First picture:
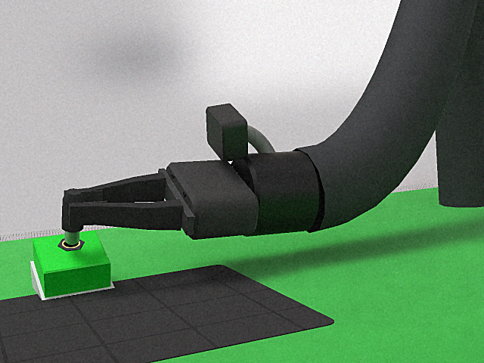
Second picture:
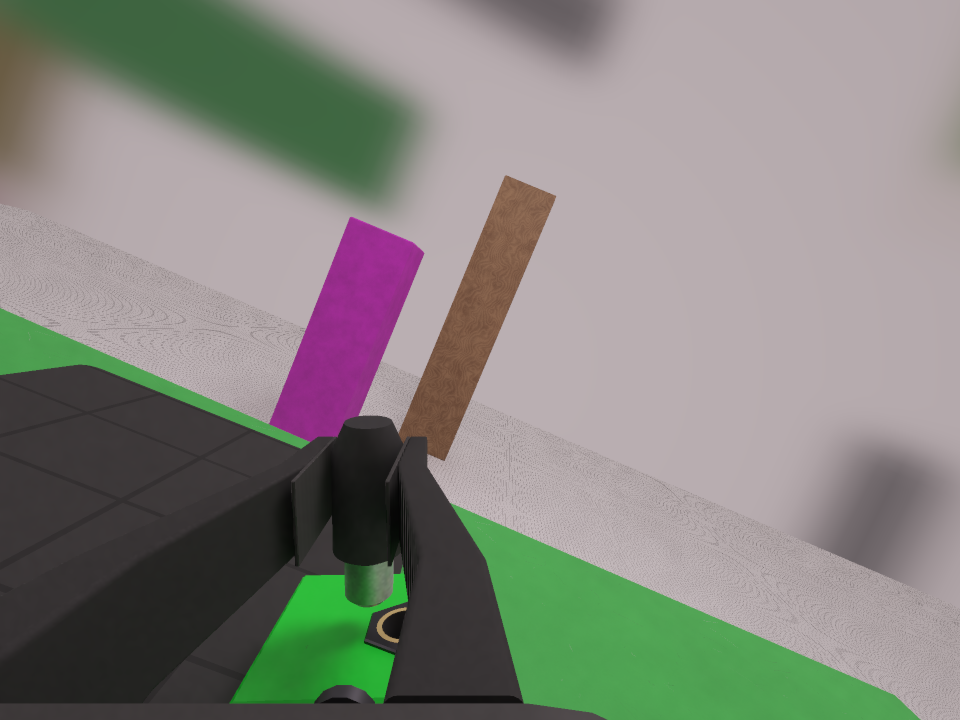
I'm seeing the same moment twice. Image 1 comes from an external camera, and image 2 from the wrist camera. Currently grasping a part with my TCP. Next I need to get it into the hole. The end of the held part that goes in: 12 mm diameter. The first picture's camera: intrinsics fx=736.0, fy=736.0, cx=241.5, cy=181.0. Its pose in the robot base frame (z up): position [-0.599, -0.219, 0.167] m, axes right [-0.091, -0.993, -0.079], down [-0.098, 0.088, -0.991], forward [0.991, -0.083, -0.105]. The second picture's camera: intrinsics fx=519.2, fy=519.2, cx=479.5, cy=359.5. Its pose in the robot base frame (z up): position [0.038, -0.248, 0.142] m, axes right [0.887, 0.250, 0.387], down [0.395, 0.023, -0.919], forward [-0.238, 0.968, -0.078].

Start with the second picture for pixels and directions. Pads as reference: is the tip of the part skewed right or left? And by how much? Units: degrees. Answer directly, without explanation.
Left, 2°
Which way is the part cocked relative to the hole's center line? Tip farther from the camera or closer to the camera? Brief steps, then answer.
Tip at (369, 596)
30 mm back along its center line: (368, 485)
If it were straight, that would be at (366, 482)
The difference has a component of 2.8 px closer to the camera
At about 1.35 px/mm, that's 2.8 / 1.35 = 2.1 mm
Its rear end leans asin(2.1 / 30) = 4° that way, so its tip points farther from the camera
So: Farther
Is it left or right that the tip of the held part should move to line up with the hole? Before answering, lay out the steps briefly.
Tip at (369, 596), hole at (406, 624)
Gap along the axis ≈ 6.9 mm
Pushed straight in, it lands at (369, 622)
Its miss has a component of 36.8 px left
Scale that way ≈ 4.01 px/mm
Offset = 36.8 / 4.01 = 9.2 mm
So: Right
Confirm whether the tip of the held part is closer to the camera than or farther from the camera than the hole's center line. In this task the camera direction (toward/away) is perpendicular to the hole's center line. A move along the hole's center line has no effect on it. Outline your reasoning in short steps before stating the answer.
The second picture: tip at (369, 596), hole at (406, 624)
The first picture: tip at (71, 242), hole at (71, 243)
Let g be the gap along the axis, d the offset away from the second picture's camera, and s the offset to the right in the second picture
s ≈ -9.2 mm
In the second picture it looks 7.0 mm out along the axis: 0.84 g + 0.54 d + 0.02 s = 7.0
In the first picture it looks 0.7 mm across the axis (right is positive): -0.94 d - 0.33 s = 0.7
Solving: g = 7.0 mm, d = 2.5 mm
So: Farther
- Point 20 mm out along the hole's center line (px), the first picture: (70, 222)
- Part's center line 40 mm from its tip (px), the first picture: (73, 198)
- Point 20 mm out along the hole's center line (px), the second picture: (405, 548)
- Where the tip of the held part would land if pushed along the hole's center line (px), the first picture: (72, 249)
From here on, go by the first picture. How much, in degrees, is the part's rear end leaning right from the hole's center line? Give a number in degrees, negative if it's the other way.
3
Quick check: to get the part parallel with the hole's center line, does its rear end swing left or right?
Left
